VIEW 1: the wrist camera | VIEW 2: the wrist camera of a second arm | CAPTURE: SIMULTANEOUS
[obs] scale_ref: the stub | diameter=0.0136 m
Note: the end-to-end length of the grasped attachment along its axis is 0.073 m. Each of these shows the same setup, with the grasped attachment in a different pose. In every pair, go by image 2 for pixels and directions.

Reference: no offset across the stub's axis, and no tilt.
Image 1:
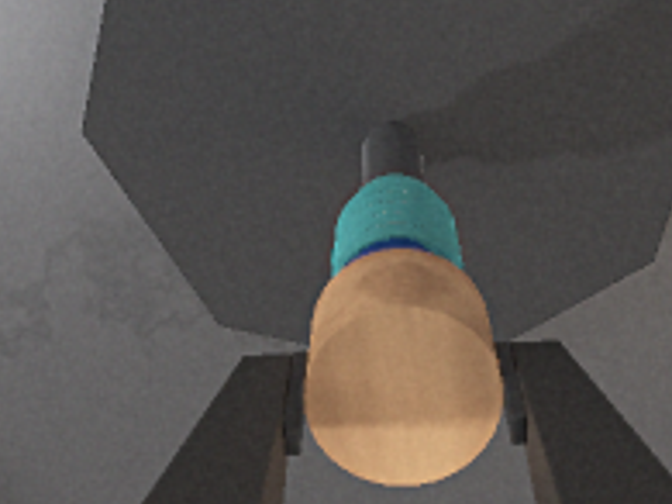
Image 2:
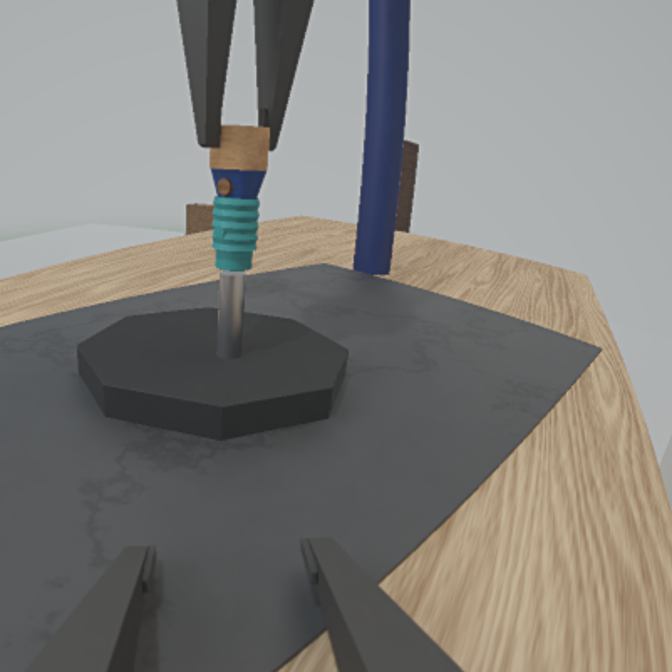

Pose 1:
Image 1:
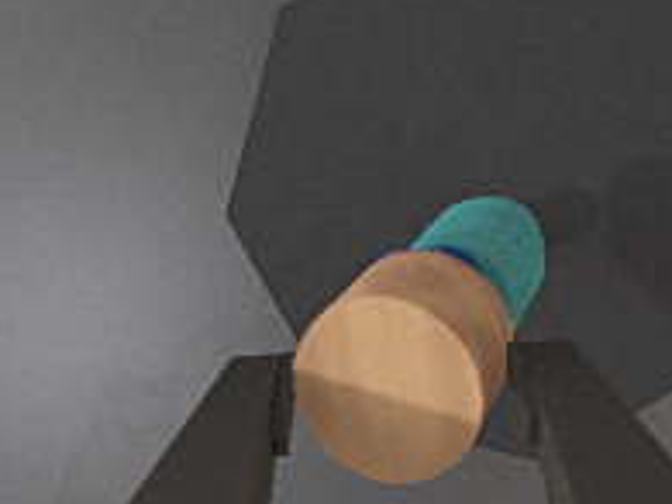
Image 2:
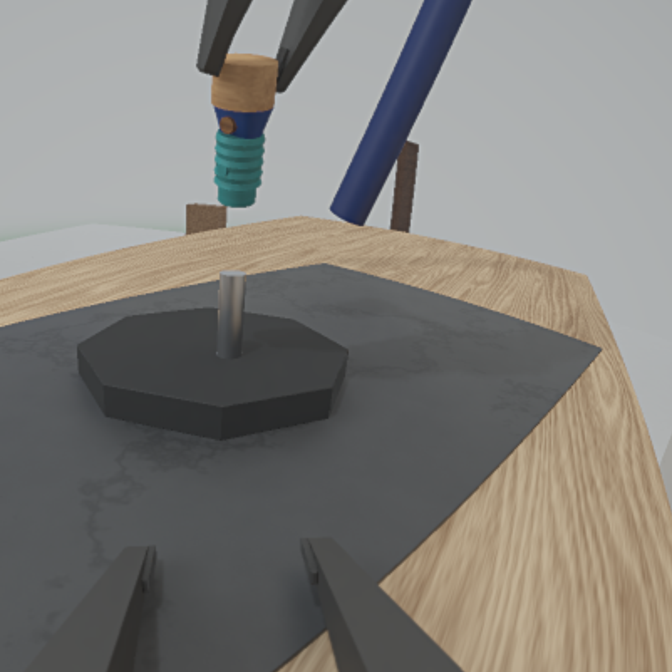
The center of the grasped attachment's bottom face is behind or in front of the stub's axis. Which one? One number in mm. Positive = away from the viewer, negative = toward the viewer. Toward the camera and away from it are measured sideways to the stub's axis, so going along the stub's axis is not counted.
-0.2
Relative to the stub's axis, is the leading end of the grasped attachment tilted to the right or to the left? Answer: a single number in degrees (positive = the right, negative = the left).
-1
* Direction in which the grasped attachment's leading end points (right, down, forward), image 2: [-0.05, 0.64, 0.76]

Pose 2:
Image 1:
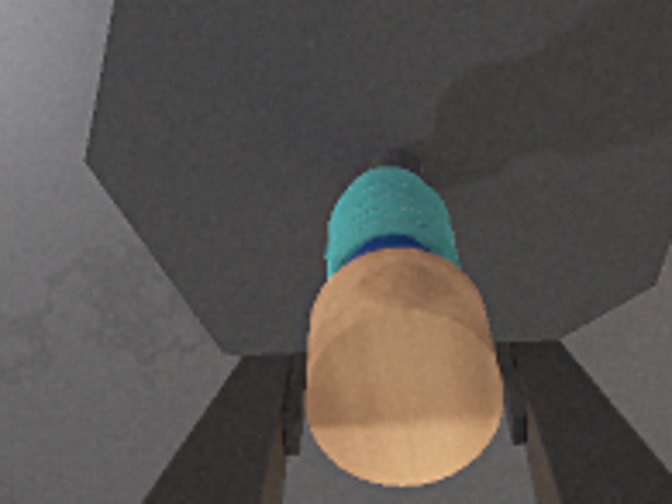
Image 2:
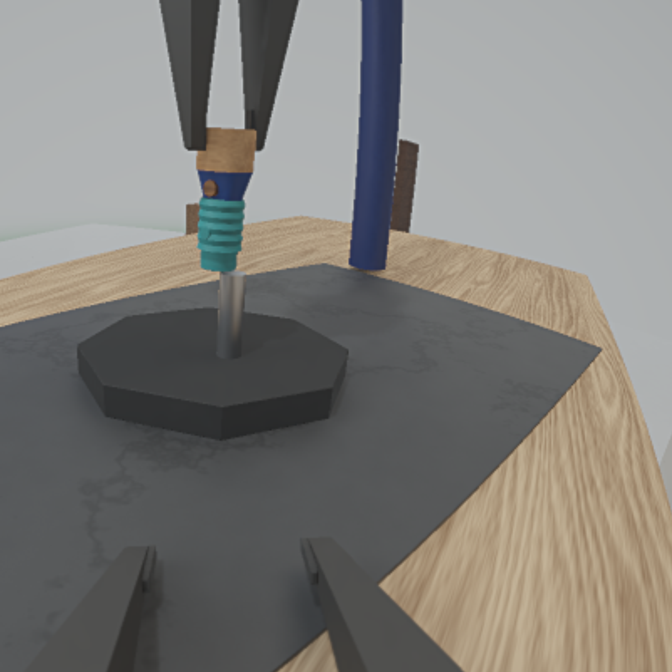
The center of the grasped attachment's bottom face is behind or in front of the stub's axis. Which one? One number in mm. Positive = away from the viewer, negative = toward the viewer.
+3.9
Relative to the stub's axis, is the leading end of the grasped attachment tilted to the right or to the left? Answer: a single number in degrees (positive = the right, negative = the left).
-1
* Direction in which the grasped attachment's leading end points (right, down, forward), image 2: [-0.07, 0.86, 0.51]
